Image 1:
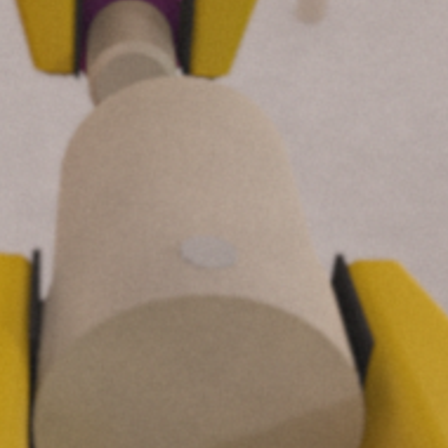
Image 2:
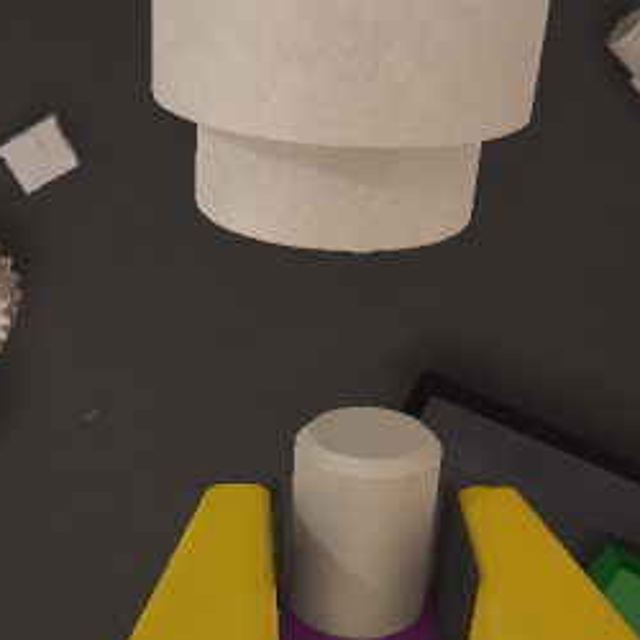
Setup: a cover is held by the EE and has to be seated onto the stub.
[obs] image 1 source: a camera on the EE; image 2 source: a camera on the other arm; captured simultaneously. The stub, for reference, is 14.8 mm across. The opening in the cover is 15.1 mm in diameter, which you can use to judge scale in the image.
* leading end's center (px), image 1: (171, 155)
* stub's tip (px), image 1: (133, 88)
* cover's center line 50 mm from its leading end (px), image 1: (190, 360)
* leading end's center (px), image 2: (332, 207)
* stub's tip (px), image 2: (369, 432)
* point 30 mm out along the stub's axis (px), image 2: (396, 114)
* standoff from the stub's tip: 2.19 cm
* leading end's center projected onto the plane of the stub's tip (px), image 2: (319, 428)
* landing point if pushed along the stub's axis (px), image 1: (163, 93)
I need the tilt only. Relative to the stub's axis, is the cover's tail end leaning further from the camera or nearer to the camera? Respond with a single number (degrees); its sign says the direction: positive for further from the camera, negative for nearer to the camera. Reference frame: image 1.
-1
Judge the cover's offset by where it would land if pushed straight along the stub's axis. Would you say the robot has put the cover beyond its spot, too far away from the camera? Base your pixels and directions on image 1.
Yes
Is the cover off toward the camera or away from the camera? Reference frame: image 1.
away from the camera
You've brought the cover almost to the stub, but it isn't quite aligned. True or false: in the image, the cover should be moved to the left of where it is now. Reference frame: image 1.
True
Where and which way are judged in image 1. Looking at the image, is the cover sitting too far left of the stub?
No
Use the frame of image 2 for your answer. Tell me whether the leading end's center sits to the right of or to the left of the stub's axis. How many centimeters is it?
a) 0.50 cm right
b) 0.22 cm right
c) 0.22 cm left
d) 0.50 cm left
d
